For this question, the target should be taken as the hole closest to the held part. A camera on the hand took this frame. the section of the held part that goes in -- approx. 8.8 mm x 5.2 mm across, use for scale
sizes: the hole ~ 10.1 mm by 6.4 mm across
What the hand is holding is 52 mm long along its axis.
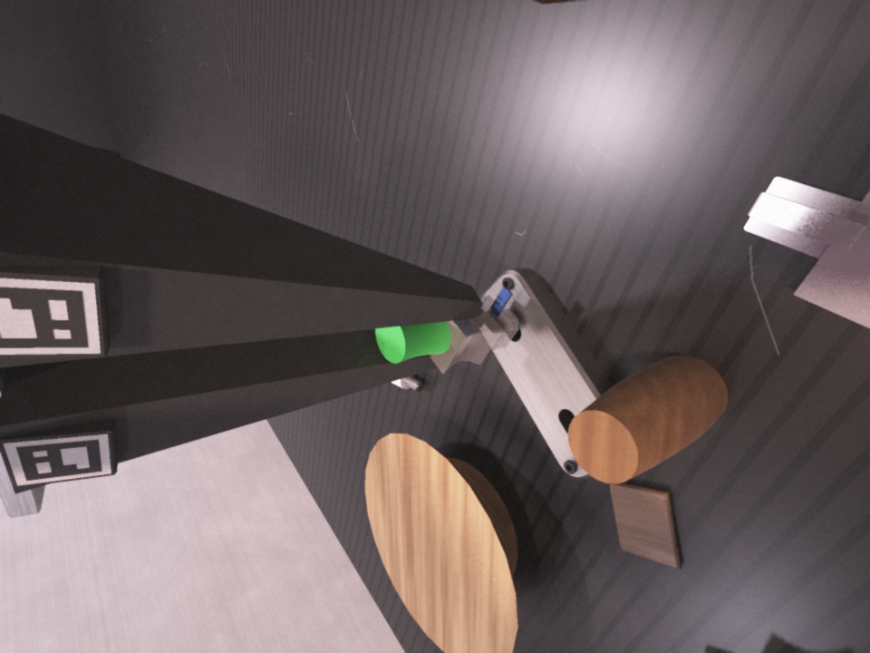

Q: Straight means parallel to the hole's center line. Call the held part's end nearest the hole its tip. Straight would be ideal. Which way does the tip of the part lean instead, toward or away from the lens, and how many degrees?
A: Away from the lens, 2°
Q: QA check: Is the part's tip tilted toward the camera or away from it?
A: The tip is tilted 2° away from the camera.
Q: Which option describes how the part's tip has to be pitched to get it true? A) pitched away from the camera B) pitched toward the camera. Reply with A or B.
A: B
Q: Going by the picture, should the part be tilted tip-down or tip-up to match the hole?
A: tip-up
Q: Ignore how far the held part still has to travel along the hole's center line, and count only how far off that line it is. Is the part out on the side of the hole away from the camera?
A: No
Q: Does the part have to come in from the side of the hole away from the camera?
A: No
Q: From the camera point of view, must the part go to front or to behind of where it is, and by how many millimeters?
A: To behind, 2.2 mm
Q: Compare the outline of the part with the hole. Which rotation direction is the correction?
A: Clockwise
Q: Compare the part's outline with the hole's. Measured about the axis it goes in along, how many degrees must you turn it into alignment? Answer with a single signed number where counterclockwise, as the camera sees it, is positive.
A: -13 degrees
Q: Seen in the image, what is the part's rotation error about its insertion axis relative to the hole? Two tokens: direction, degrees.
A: anticlockwise 13
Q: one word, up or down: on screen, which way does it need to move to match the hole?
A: down
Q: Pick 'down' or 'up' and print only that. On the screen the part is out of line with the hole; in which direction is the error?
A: up
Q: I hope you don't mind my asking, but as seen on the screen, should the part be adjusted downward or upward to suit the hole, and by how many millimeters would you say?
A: Downward, 3.3 mm
